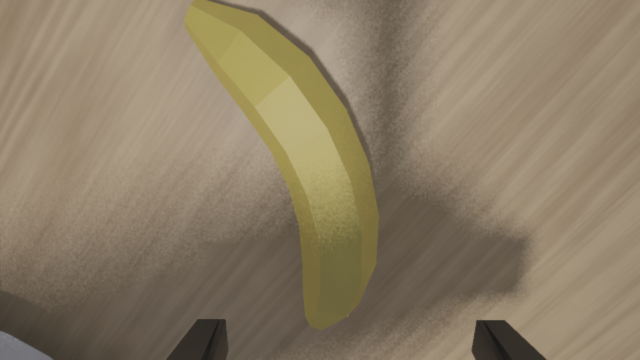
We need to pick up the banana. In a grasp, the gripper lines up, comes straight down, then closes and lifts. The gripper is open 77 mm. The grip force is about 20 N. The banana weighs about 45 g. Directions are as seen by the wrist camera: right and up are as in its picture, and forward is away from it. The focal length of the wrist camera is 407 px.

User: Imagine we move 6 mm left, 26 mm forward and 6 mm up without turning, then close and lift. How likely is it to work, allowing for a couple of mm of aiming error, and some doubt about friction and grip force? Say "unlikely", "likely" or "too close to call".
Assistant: likely

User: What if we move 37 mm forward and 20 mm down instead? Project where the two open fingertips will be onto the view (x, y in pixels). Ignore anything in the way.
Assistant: [248, 350] and [438, 350]
